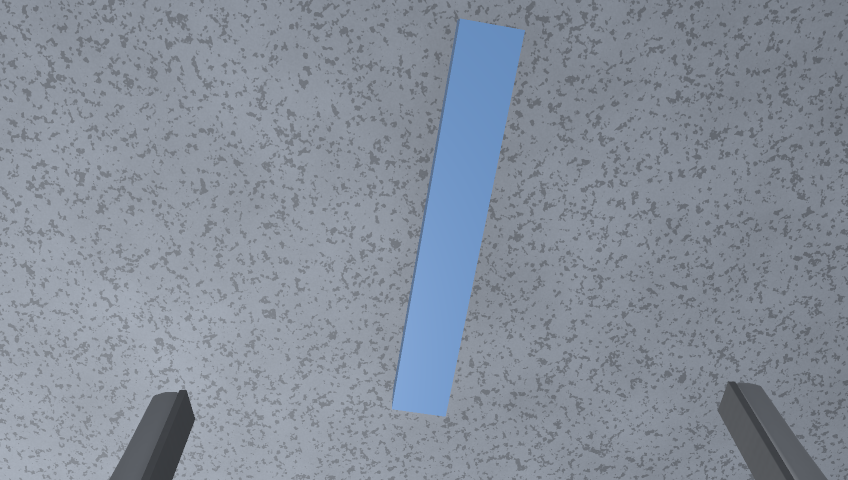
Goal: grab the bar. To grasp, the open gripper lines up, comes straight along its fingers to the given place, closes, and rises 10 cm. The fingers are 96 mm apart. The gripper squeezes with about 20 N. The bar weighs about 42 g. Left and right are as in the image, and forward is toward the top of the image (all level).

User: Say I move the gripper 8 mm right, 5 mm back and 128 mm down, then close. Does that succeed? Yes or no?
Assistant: Yes

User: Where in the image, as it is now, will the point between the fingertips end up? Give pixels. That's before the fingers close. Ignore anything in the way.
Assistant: (457, 227)
